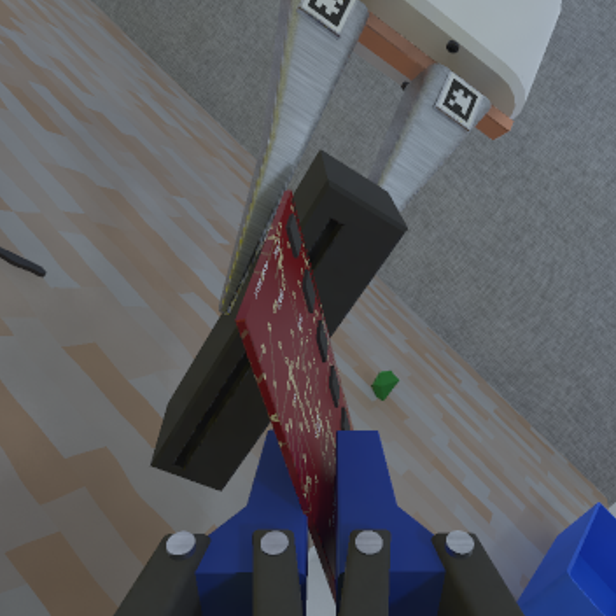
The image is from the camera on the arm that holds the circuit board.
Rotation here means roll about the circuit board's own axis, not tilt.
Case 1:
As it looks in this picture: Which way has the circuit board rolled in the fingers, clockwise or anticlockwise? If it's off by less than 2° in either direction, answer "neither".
Anticlockwise

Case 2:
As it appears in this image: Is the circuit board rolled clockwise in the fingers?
No

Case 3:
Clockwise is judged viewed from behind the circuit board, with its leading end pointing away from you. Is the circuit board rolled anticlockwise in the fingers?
Yes
